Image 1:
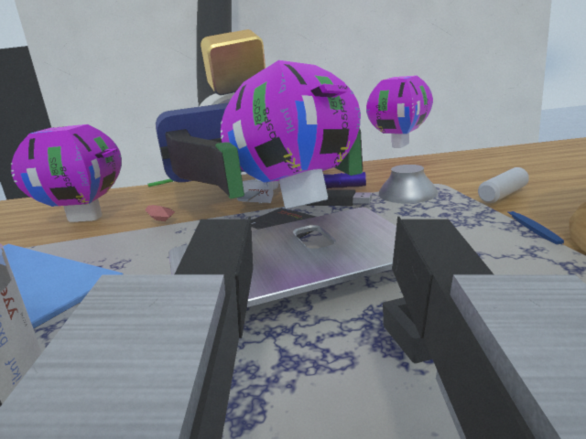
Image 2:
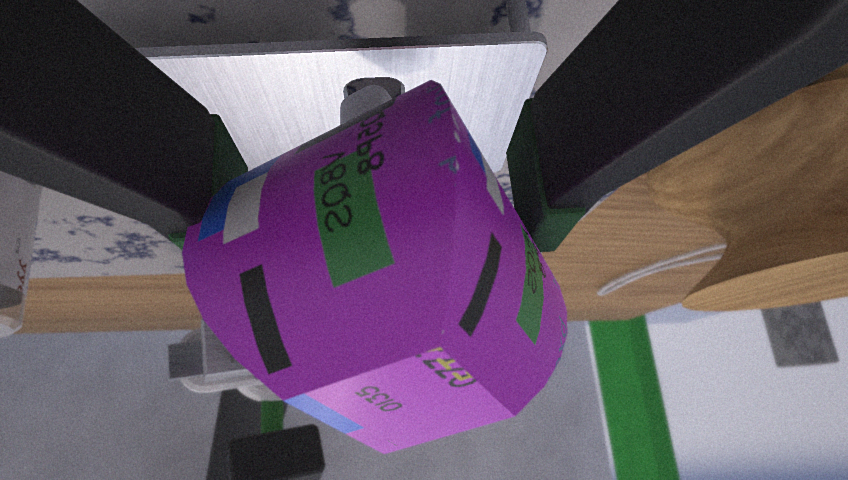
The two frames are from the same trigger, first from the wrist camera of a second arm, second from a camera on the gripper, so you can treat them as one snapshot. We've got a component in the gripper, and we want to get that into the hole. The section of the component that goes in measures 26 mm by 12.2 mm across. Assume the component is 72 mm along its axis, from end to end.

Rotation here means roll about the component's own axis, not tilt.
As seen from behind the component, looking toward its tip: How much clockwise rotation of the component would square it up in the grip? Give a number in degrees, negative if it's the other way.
28
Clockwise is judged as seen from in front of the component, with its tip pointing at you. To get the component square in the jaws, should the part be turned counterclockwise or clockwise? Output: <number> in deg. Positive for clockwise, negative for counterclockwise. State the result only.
-28
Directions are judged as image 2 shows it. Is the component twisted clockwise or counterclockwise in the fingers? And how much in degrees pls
Counterclockwise, 28 deg
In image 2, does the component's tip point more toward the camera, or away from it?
Away
